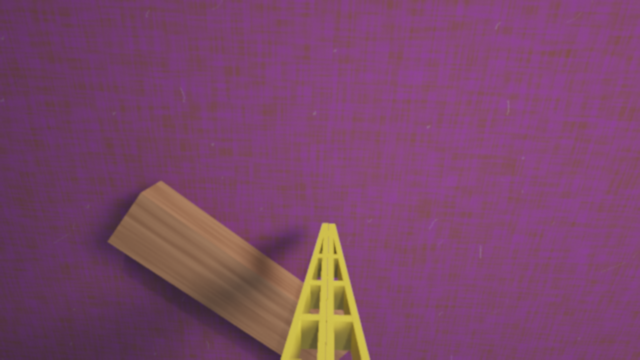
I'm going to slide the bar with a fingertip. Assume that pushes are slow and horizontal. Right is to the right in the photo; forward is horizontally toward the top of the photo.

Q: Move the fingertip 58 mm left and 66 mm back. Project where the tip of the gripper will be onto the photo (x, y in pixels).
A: [239, 319]

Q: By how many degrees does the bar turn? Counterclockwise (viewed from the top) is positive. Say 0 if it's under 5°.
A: -31

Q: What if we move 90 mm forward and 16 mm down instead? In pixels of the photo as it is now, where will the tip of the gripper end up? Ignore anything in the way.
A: [330, 67]

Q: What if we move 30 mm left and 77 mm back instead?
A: [282, 334]
